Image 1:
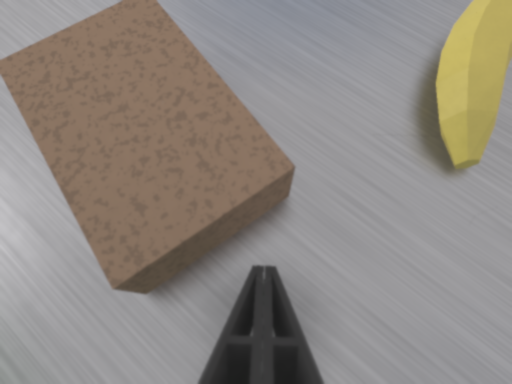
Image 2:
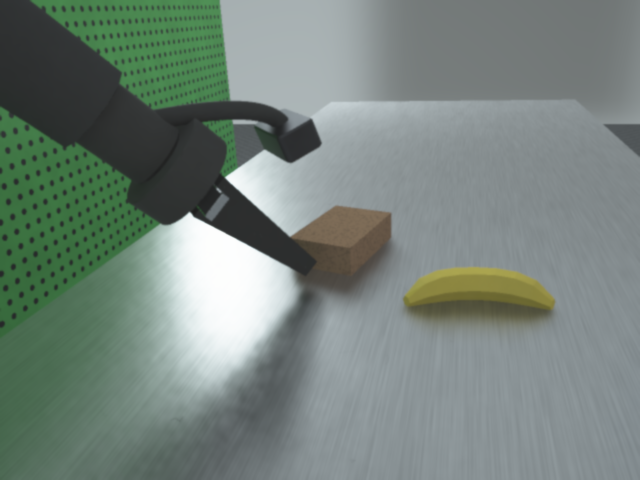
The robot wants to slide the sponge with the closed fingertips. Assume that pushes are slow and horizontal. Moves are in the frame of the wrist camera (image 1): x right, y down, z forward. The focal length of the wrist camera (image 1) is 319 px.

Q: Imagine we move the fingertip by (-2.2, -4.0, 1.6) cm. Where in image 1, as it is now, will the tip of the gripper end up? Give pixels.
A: (202, 163)

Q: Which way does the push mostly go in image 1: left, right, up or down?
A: up

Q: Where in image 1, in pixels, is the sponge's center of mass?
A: (146, 131)

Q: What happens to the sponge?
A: It slides, and turns counterclockwise by about 10° (seen from above).

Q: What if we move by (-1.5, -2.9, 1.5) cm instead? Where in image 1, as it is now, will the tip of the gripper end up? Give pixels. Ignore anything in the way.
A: (220, 192)
